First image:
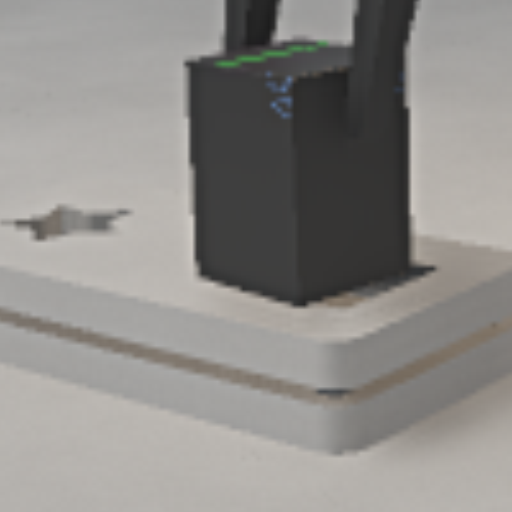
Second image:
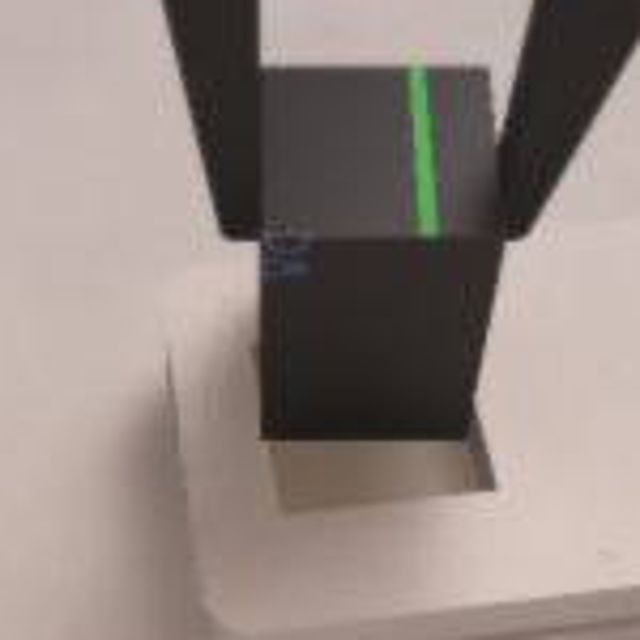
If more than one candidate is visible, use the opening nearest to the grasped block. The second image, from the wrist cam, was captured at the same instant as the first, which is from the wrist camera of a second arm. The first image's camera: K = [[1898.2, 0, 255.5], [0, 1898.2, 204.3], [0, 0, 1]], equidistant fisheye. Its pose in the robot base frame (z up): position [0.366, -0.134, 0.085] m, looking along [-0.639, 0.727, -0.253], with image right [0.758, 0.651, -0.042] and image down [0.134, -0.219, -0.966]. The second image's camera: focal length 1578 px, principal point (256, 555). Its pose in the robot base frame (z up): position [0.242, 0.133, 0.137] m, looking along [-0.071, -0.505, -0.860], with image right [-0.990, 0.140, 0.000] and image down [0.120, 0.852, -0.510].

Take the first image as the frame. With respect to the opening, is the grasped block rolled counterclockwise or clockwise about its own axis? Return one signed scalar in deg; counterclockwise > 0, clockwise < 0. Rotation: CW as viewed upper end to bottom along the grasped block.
-8
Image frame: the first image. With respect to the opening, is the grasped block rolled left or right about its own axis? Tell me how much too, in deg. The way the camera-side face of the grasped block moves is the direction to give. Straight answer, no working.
Left, 8°
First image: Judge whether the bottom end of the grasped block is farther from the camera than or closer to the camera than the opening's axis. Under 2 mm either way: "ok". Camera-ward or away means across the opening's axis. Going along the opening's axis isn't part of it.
Closer
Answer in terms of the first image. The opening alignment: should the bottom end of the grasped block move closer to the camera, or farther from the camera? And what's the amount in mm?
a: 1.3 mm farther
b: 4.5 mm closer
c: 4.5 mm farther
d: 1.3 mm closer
c
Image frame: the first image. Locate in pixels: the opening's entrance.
(330, 275)
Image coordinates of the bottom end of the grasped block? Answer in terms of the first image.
(304, 275)
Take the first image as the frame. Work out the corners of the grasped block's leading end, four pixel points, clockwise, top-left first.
(196, 277), (308, 245), (412, 273), (299, 308)
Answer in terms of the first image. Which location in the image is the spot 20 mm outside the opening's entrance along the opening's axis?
(325, 123)
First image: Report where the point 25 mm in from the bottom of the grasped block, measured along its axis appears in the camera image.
(296, 80)
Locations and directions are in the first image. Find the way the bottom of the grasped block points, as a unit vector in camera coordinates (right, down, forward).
[0.04, 0.97, 0.25]
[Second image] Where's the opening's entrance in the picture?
(370, 414)
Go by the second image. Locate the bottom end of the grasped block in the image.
(359, 359)
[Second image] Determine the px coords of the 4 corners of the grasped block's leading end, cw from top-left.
(259, 282), (453, 282), (466, 441), (259, 441)
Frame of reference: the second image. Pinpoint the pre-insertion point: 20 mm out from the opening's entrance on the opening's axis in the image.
(385, 276)
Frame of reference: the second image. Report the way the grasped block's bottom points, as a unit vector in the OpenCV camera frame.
[0.00, 0.51, 0.86]
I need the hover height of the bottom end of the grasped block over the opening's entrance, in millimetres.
1.5 mm
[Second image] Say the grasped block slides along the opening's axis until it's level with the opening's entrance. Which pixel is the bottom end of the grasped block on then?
(358, 368)
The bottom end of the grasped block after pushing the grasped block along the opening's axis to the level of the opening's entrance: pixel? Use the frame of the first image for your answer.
(304, 286)
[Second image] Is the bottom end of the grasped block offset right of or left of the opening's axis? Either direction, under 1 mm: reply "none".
Left
